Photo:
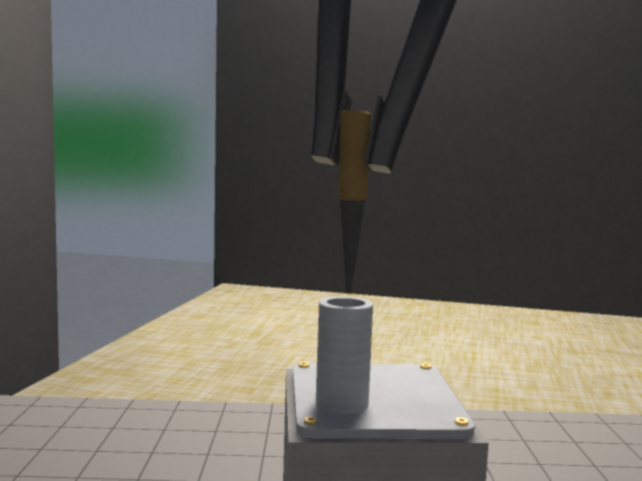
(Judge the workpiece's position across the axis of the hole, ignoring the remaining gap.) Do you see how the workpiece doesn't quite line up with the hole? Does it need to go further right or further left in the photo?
It needs to go further left.
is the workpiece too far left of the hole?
no
